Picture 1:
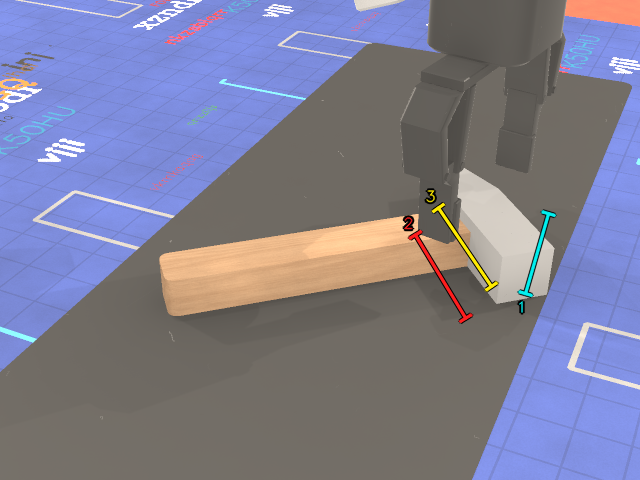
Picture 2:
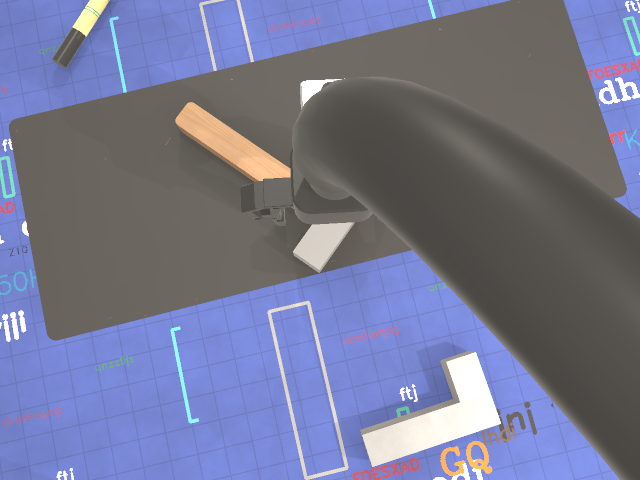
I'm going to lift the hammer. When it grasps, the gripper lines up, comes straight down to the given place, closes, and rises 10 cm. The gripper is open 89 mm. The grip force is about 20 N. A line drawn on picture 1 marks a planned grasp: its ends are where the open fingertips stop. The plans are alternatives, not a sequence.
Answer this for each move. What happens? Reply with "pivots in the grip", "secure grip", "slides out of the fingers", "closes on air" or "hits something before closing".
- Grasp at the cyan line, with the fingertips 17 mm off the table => slides out of the fingers
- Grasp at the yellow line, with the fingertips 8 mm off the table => hits something before closing
